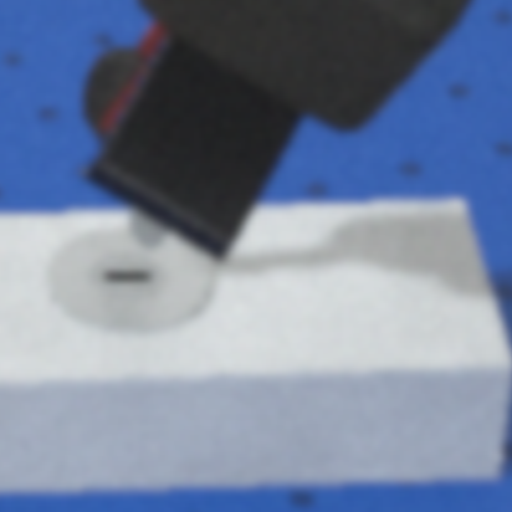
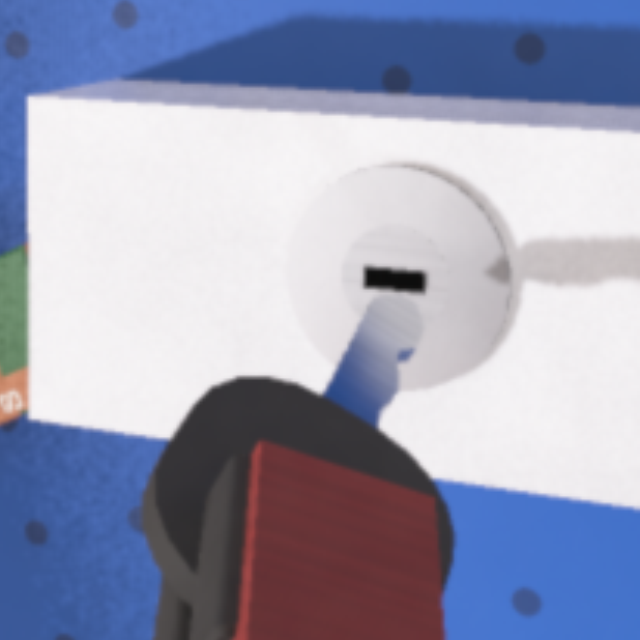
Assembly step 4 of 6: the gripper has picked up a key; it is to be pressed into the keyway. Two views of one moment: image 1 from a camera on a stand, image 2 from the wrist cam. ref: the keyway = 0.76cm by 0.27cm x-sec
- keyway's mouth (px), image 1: (127, 276)
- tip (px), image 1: (148, 243)
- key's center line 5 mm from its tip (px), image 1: (150, 226)
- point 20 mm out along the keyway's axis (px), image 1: (132, 182)
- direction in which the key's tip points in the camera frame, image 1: [0.08, 0.60, 0.80]
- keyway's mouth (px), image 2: (394, 279)
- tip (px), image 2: (404, 305)
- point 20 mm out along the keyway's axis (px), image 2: (346, 326)
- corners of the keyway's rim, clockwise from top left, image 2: (363, 265), (426, 271), (426, 294), (362, 288)
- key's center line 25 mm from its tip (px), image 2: (337, 444)
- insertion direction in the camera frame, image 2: [0.31, -0.11, 0.95]
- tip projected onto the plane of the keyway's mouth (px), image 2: (419, 288)
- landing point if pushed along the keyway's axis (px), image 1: (146, 279)
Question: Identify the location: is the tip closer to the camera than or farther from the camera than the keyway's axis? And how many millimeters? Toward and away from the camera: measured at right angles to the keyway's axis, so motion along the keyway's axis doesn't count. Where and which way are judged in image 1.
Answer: closer, 0.3 mm
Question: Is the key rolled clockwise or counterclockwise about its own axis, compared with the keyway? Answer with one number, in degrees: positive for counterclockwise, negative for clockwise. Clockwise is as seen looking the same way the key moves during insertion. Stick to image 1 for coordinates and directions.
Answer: -30
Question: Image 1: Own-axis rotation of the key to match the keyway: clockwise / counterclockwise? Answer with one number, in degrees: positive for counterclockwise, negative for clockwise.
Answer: +30
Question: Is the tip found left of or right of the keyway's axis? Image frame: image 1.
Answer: right
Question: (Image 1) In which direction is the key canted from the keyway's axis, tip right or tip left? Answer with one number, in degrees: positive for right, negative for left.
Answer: -2
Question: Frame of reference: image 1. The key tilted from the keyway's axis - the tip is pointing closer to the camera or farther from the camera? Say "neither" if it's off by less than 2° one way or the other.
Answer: farther
